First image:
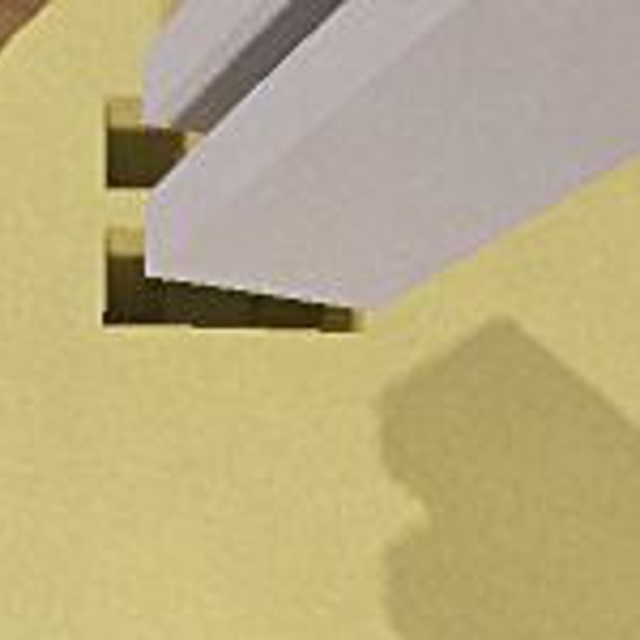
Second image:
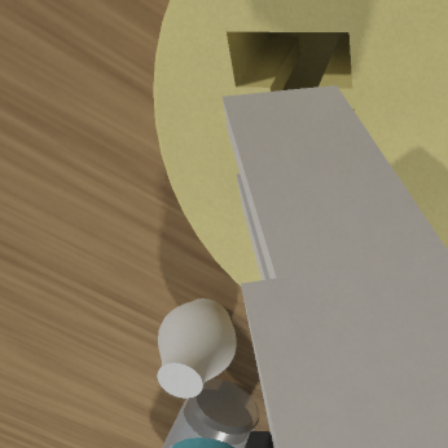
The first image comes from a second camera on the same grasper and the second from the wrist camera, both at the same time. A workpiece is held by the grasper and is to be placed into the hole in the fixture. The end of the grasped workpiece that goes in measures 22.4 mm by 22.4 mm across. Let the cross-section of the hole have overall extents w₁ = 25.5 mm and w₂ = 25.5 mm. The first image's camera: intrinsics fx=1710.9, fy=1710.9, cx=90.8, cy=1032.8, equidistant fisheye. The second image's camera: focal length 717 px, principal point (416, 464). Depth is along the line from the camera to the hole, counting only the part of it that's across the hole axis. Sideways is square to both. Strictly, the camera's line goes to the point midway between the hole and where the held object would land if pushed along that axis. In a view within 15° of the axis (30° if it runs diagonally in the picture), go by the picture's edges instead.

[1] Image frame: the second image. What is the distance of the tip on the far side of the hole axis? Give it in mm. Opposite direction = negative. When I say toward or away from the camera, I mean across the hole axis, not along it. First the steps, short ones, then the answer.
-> The second image: tip at (287, 147), hole at (295, 98)
The first image: tip at (257, 183), hole at (232, 210)
Let g be the gap along the axis, d the offset away from the second image's camera, and s the offset to the right in the second image
s ≈ 2.7 mm
In the second image it looks 9.1 mm out along the axis: 0.36 g + 0.93 d - 0.02 s = 9.1
In the first image it looks 3.0 mm out along the axis: 0.4 g - 0.87 d - 0.28 s = 3.0
Solving: g = 16.7 mm, d = 3.4 mm
Answer: 3.4

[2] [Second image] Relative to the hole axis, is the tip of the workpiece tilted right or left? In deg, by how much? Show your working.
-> Tip at (287, 147)
50 mm back along its center line: (336, 262)
If it were straight, that would be at (232, 273)
The difference has a component of 88.8 px right
At about 6.58 px/mm, that's 88.8 / 6.58 = 13.5 mm
Its tail end leans asin(13.5 / 50) = 16° that way, so its tip points left
Answer: Left, 16 deg

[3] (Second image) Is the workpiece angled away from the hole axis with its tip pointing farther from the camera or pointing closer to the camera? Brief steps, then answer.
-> Tip at (287, 147)
50 mm back along its center line: (336, 262)
If it were straight, that would be at (232, 273)
The difference has a component of 48.5 px closer to the camera
At about 5.44 px/mm, that's 48.5 / 5.44 = 8.9 mm
Its tail end leans asin(8.9 / 50) = 10° that way, so its tip points farther from the camera
Answer: Farther

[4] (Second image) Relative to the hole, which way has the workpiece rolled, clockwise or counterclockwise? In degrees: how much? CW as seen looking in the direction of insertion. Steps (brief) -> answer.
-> Across its tip, its midline runs from (236, 153) to (336, 142)
Matched to the hole, that would run from (236, 153) to (336, 142)
So it's rolled about 0°
Answer: 0 deg
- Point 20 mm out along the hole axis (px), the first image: (254, 126)
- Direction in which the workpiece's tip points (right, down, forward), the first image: [-0.34, -0.06, 0.94]
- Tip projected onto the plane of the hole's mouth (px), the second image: (299, 118)
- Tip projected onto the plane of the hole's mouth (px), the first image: (239, 249)

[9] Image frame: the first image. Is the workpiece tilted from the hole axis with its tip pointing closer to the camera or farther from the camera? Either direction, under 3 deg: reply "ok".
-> Closer

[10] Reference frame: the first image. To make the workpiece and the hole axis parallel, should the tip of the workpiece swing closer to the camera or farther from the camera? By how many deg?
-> Farther, 6 deg
